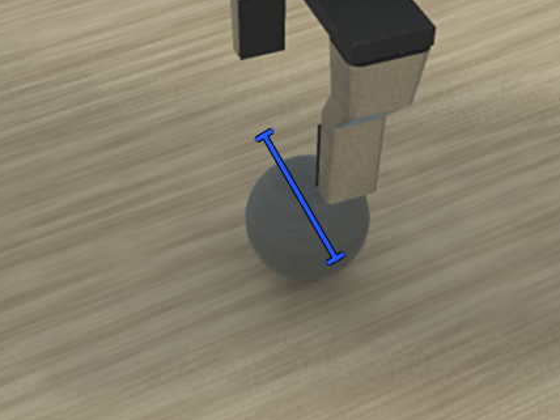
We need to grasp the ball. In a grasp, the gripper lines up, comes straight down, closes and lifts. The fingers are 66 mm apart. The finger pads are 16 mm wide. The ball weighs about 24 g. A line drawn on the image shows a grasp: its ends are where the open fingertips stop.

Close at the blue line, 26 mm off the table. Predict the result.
It's held firmly, and lifts cleanly.
